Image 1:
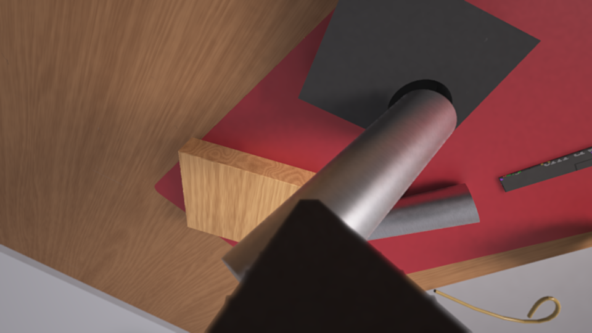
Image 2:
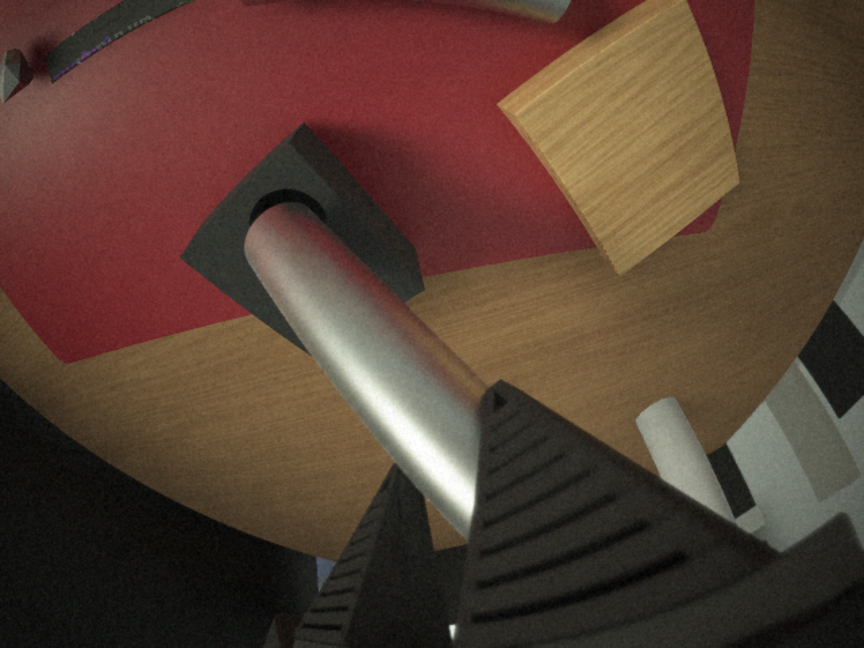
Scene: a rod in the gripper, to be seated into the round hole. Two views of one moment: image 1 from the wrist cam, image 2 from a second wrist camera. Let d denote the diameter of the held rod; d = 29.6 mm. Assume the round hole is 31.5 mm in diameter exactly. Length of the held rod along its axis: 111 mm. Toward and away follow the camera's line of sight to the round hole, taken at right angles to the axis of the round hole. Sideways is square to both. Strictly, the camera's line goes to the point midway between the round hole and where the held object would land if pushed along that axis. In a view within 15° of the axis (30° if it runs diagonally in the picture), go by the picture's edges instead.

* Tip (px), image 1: (423, 117)
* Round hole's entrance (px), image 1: (418, 109)
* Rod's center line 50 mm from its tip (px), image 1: (367, 175)
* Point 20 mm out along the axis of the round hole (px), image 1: (426, 127)
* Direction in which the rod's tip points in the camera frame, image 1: [0.69, -0.57, 0.45]
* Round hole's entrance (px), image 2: (288, 226)
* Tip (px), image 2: (282, 238)
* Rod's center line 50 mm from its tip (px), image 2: (357, 330)
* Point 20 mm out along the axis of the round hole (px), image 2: (278, 255)
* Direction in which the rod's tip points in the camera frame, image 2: [-0.66, -0.64, 0.39]
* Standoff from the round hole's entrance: 10 mm
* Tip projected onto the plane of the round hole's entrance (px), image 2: (286, 225)
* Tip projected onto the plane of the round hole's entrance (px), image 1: (419, 109)
